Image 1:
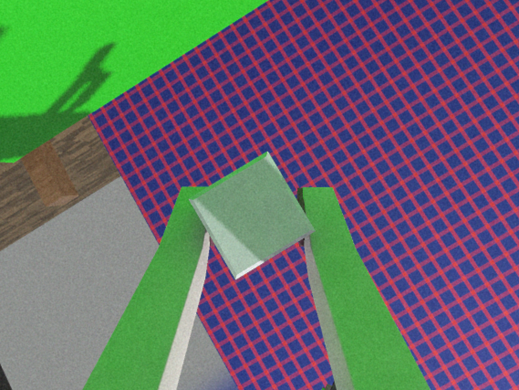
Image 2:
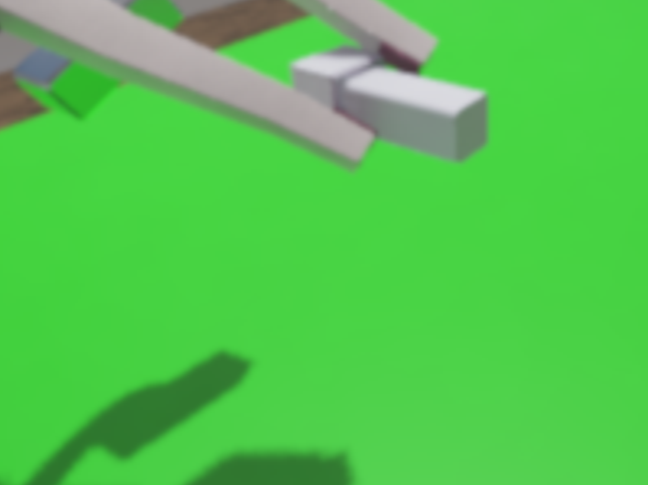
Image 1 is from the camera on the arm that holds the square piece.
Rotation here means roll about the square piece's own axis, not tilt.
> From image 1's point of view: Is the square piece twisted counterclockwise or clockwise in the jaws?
counterclockwise
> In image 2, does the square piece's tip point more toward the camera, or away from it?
toward
